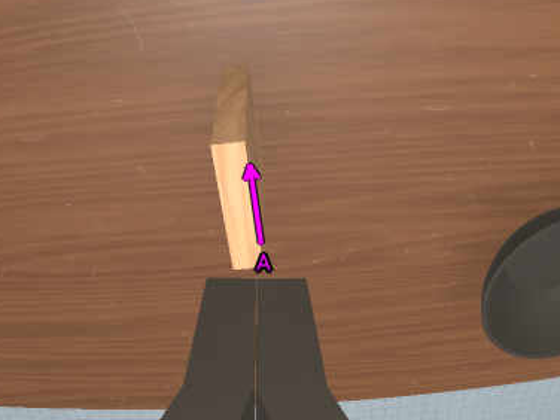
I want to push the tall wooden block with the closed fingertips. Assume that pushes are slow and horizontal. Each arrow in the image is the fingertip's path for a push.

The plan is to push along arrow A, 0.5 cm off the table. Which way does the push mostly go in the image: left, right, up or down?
up

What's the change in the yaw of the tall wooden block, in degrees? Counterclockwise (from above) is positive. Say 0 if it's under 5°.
0
